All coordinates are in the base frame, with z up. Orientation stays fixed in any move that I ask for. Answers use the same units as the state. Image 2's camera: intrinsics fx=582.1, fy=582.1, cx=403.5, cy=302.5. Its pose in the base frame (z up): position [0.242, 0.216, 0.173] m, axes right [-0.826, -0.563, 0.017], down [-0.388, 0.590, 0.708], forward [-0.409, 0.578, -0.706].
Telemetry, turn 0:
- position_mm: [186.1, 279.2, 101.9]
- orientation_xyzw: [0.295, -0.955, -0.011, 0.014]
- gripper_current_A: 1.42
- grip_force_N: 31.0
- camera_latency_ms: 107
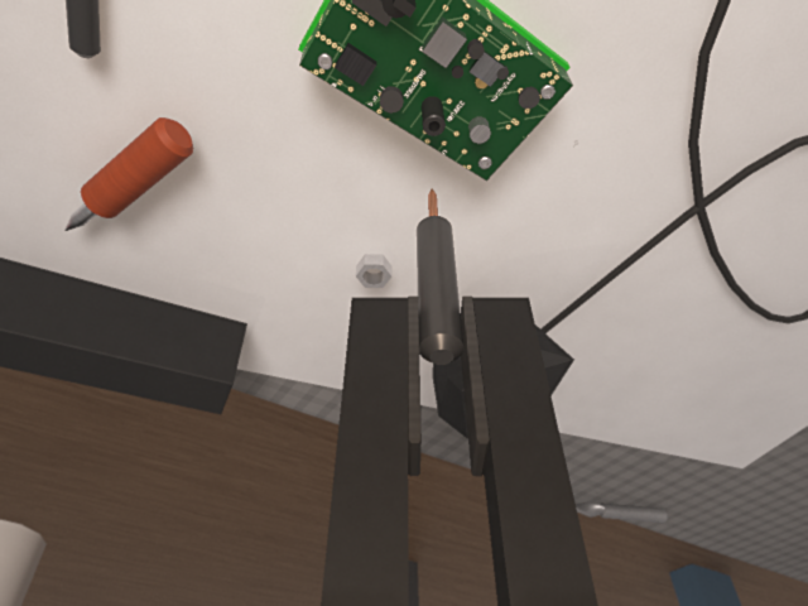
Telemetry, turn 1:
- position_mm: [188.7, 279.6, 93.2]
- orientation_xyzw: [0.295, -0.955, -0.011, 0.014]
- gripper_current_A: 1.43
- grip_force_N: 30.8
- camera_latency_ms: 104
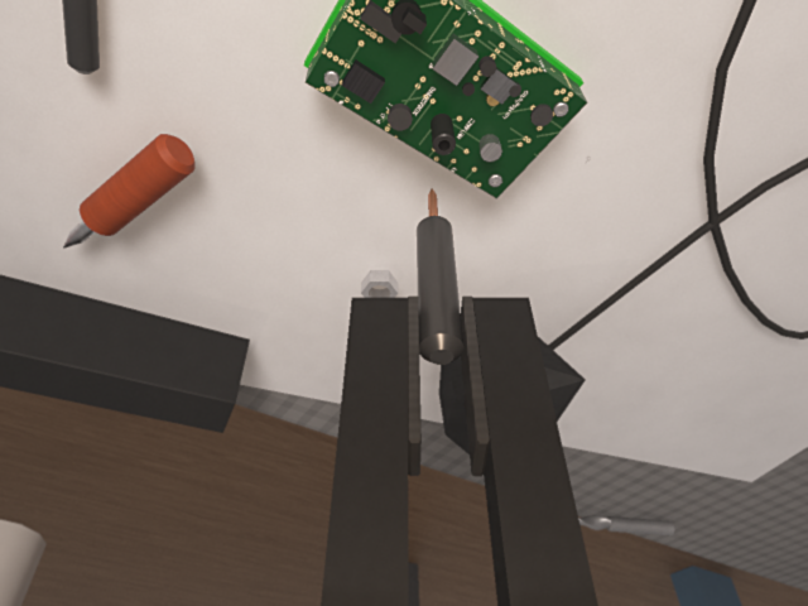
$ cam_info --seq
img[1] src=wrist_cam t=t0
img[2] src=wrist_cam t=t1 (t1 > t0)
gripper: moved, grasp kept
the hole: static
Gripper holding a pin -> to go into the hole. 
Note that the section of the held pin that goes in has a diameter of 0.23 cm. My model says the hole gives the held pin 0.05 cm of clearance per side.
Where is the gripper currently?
[188.7, 279.6, 93.2]
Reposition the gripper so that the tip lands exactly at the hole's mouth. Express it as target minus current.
[-3.3, -3.0, -19.9]
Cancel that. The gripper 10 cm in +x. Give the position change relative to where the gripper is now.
[100.0, 0.0, 0.0]
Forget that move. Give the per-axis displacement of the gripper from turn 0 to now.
[2.6, 0.4, -8.7]
